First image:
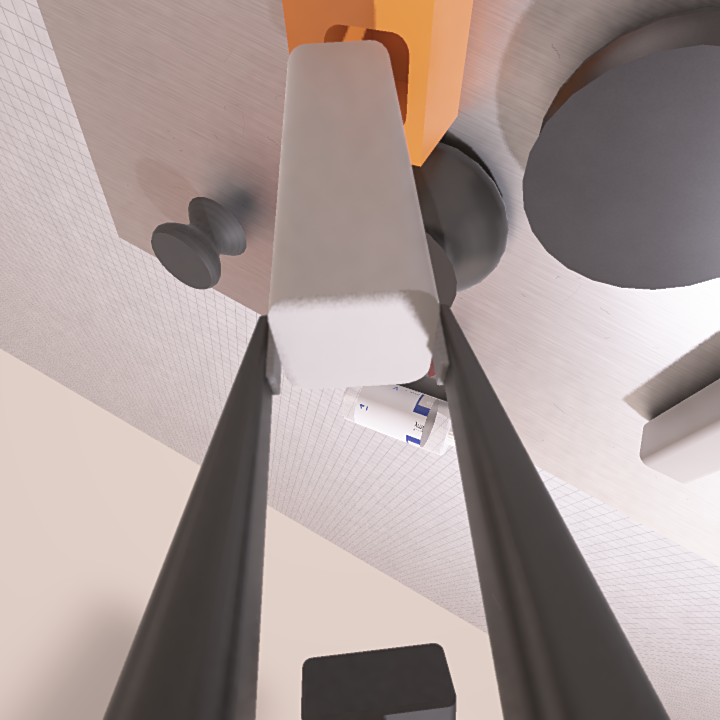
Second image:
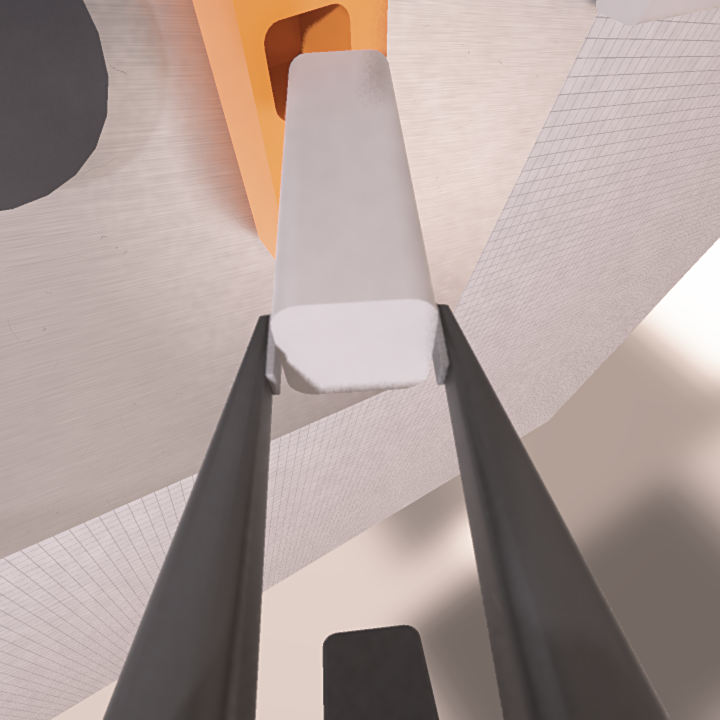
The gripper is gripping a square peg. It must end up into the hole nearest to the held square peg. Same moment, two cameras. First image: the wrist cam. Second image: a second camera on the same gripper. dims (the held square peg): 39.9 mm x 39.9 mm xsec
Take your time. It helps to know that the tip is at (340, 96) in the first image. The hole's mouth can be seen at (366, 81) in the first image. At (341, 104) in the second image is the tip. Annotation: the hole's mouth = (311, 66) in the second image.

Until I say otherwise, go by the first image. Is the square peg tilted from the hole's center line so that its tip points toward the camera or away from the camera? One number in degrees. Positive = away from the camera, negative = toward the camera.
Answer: 21

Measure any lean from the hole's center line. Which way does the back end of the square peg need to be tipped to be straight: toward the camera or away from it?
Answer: The back end needs to be tipped away from the camera.
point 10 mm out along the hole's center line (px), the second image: (323, 75)
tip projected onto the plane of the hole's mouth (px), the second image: (310, 77)
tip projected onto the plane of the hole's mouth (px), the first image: (368, 70)
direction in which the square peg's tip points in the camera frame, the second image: [-0.05, -0.82, 0.57]

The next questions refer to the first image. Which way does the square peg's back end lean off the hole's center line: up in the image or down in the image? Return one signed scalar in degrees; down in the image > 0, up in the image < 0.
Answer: 21
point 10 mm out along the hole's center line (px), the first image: (356, 90)
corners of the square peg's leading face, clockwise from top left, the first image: (284, 45), (390, 38), (388, 140), (299, 145)
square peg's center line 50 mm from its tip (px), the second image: (345, 175)
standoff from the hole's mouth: 26 mm

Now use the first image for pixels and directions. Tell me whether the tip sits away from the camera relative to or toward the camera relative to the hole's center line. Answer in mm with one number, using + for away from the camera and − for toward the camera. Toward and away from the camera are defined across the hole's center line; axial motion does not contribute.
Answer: -4

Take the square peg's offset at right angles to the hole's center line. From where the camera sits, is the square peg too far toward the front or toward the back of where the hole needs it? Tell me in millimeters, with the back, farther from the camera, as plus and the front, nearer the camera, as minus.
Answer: -4 mm

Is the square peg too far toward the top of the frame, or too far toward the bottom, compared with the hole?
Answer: Too far toward the top

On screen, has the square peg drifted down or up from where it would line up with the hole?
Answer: Up

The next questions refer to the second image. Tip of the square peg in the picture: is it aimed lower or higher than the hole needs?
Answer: higher
